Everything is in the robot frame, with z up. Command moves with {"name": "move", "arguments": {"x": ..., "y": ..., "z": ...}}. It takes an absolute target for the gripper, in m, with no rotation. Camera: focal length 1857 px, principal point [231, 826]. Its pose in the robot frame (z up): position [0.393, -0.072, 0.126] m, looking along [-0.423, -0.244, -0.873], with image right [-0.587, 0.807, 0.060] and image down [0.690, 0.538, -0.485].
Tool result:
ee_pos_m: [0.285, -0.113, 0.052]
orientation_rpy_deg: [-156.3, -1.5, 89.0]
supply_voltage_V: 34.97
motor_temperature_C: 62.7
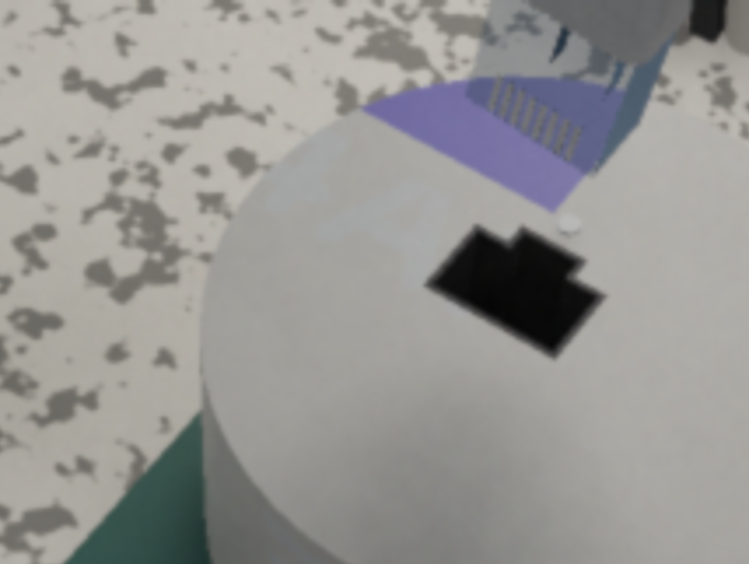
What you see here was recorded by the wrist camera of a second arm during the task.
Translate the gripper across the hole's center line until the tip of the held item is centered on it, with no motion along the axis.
{"name": "move", "arguments": {"x": 0.285, "y": -0.113, "z": 0.052}}

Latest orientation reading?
[-156.3, -1.5, 89.0]

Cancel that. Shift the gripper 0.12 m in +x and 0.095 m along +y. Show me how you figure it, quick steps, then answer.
Now at [0.285, -0.113, 0.052]
Move by [0.120, 0.095, 0.000]
x: 0.285 + 0.120 = 0.405
y: -0.113 + 0.095 = -0.018
z: 0.052 + 0.000 = 0.052
Answer: {"name": "move", "arguments": {"x": 0.405, "y": -0.018, "z": 0.052}}
